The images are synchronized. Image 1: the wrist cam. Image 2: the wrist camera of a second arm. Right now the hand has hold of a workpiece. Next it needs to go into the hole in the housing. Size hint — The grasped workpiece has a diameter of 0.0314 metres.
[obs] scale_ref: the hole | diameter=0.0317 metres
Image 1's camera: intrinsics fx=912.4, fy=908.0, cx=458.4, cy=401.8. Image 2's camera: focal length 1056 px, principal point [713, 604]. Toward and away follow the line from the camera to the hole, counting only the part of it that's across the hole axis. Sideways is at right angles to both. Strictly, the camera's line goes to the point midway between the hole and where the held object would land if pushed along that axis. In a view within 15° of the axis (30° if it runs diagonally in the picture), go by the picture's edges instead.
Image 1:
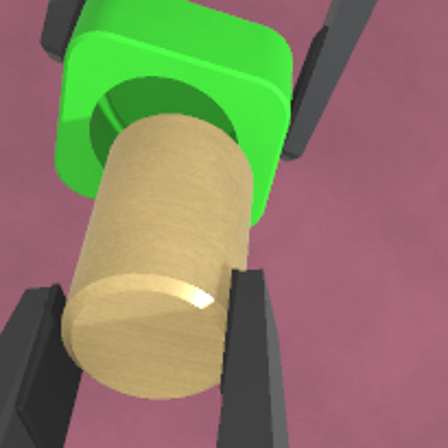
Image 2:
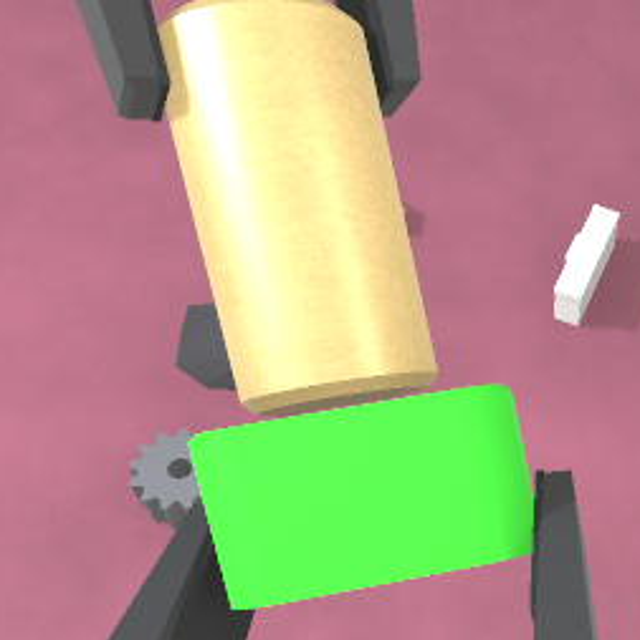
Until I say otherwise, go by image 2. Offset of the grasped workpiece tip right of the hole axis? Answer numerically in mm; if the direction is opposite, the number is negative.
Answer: -4.0
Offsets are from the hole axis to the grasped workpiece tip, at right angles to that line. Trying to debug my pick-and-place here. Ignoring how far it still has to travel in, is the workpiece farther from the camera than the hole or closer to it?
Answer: Farther
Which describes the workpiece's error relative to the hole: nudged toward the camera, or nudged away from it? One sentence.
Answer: It's nudged away from the camera.
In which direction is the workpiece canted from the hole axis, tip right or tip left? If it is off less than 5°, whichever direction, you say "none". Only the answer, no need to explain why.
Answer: none
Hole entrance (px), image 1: [165, 143]
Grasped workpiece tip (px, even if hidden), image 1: [182, 172]
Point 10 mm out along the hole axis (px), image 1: [160, 168]
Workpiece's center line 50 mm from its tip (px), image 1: [155, 320]
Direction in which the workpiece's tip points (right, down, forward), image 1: [-0.11, -0.73, 0.68]
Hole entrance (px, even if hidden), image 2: [373, 410]
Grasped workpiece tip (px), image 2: [344, 400]
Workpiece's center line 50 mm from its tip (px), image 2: [269, 81]
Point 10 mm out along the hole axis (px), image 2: [359, 348]
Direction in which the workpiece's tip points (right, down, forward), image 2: [0.17, 0.97, 0.18]
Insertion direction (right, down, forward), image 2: [0.17, 0.97, 0.18]
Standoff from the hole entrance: 2.6 mm
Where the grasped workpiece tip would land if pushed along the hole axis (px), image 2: [348, 416]
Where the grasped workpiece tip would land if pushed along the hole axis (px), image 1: [183, 166]
